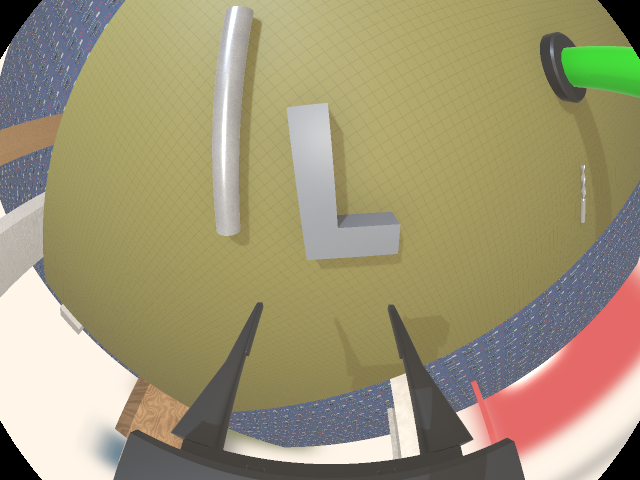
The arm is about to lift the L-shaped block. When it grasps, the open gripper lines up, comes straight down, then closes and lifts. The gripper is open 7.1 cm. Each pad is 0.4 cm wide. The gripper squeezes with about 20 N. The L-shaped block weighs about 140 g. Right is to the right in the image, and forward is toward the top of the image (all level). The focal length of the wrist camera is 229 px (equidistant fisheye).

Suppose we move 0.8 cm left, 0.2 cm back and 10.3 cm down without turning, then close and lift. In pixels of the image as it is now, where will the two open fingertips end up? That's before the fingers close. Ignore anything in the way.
(281, 228) and (356, 229)

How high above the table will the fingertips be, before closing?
0.5 cm

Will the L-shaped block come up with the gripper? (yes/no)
no

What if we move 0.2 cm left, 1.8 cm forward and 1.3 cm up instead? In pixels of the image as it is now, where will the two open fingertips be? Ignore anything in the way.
(247, 295) and (394, 298)

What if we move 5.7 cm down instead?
(280, 252) and (372, 254)
